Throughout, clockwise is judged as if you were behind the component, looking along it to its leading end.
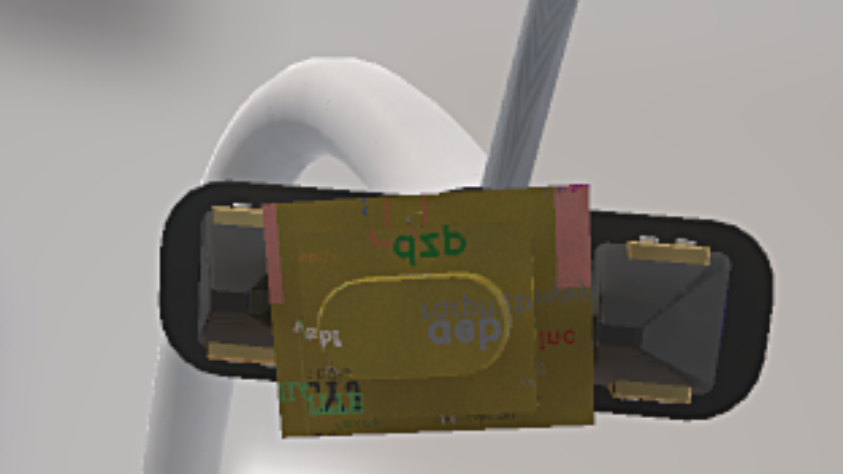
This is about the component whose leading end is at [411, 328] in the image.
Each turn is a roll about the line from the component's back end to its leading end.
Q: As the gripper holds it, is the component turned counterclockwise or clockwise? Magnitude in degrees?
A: clockwise, 8°

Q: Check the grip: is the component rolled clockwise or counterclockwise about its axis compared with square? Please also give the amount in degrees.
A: clockwise, 8°
